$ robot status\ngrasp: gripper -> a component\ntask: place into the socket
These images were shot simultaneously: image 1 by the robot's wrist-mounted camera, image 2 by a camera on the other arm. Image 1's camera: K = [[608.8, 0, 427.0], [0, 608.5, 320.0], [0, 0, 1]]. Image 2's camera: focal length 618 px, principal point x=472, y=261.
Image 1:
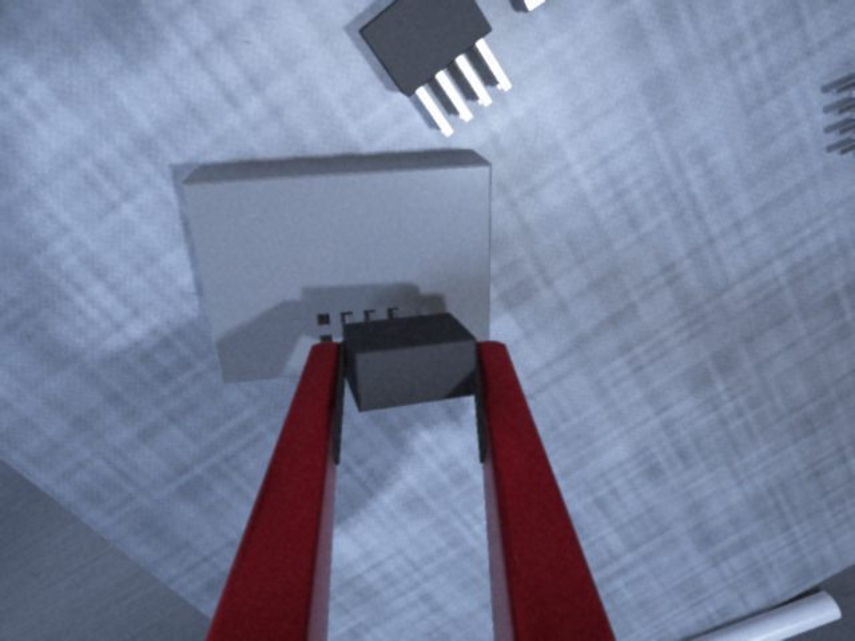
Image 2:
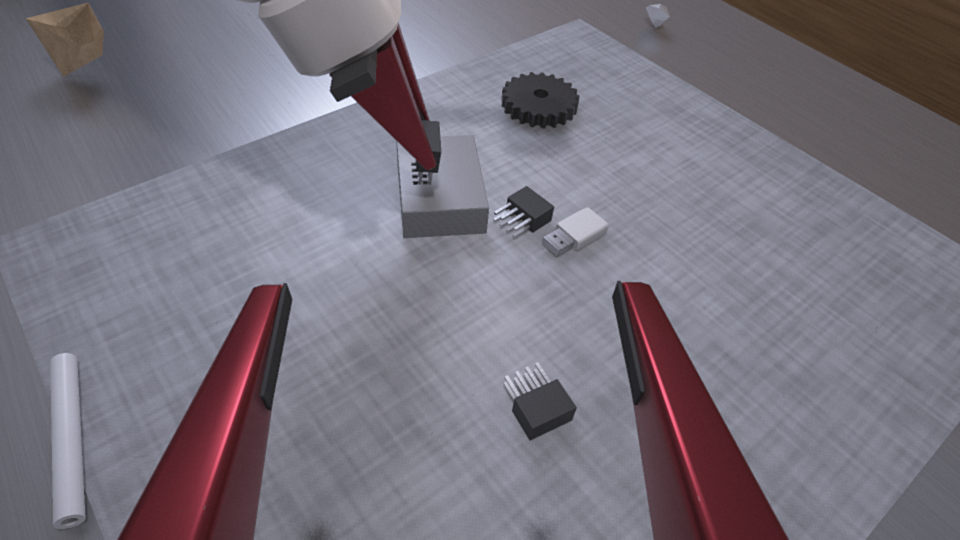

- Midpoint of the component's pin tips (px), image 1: x=385, y=325
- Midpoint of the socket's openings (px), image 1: x=360, y=327
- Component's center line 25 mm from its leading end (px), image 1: x=415, y=371
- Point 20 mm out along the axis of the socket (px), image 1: x=365, y=371
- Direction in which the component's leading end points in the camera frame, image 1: [-0.27, -0.31, 0.91]
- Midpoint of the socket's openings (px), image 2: x=419, y=173
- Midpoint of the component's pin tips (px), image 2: x=424, y=172
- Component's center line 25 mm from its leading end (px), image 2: x=428, y=138
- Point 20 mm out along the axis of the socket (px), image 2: x=418, y=143
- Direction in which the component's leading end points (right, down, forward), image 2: [-0.16, 0.55, 0.82]
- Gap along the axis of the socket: 5.0 mm
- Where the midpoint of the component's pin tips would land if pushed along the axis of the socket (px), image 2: x=424, y=179
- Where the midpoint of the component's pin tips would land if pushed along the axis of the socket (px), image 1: x=383, y=316

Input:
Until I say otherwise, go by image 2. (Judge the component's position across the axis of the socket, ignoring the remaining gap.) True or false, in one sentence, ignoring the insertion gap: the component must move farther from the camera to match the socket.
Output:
True, it must move farther from the camera.

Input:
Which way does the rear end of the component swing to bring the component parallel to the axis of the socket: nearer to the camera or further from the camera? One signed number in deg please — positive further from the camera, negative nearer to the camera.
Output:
7

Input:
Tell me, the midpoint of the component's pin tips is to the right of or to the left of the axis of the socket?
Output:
Right

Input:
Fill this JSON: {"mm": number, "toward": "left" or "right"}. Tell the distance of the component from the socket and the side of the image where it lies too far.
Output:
{"mm": 2.6, "toward": "right"}

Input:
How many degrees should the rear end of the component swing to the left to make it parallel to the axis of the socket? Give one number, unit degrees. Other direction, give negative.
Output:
6

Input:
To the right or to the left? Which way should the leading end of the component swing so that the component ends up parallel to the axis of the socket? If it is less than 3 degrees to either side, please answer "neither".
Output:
Right
